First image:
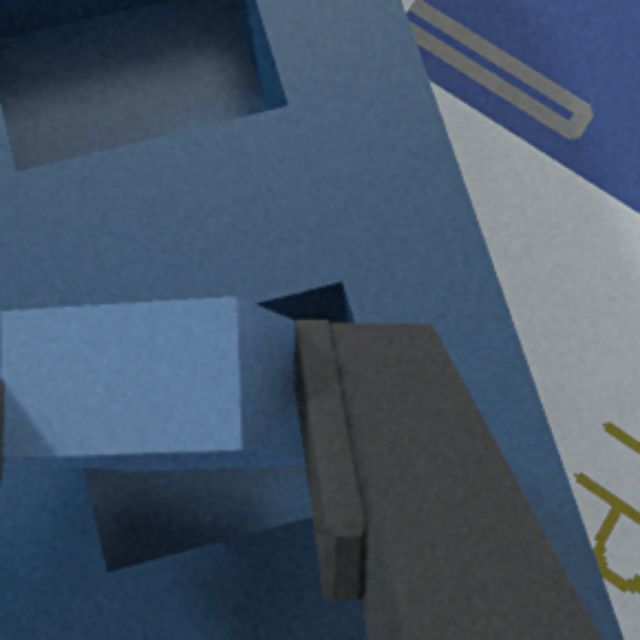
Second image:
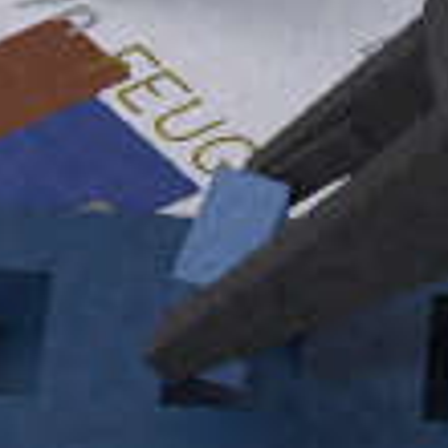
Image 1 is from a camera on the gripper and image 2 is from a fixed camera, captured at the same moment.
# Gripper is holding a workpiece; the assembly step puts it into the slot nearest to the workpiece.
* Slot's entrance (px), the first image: [229, 421]
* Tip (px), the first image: [228, 403]
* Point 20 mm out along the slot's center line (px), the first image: [244, 364]
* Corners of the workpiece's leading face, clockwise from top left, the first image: [127, 346], [328, 335], [335, 464], [128, 471]
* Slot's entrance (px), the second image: [234, 345]
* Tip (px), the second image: [229, 324]
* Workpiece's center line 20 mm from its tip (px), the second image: [230, 246]
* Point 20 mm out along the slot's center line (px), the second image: [236, 219]
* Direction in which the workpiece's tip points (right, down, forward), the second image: [0.07, 0.44, 0.89]
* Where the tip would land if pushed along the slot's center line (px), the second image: [228, 345]
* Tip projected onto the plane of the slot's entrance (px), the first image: [226, 412]

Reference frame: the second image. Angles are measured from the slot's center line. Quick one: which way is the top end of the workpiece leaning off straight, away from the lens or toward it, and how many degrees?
Toward the lens, 21°

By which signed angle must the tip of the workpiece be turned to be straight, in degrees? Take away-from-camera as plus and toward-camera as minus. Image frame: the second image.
-21°

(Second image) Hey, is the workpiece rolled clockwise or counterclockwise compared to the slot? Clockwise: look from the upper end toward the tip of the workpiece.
Clockwise

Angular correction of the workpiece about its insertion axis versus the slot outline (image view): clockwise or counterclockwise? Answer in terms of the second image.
counterclockwise

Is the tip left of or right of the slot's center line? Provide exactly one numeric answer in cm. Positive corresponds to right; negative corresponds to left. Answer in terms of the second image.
-0.1

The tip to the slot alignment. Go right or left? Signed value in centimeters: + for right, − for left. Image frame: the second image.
0.1
